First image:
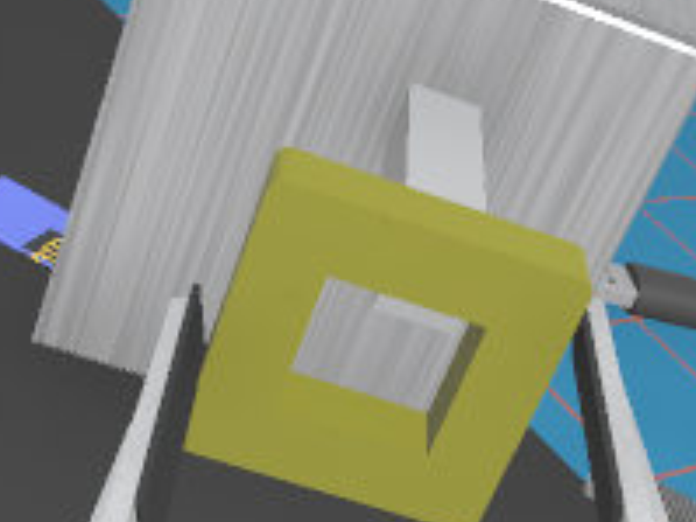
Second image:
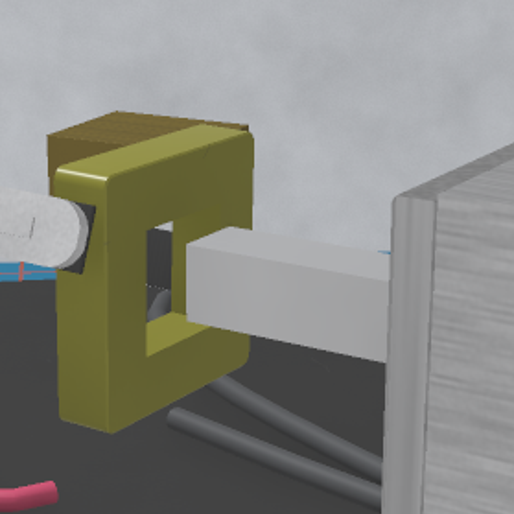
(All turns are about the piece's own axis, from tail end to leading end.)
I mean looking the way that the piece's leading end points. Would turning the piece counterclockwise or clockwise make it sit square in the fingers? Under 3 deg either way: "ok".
Counterclockwise

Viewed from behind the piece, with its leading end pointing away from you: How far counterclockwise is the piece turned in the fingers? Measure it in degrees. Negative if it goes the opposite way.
-21

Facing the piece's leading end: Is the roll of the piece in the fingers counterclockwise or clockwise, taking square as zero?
Counterclockwise
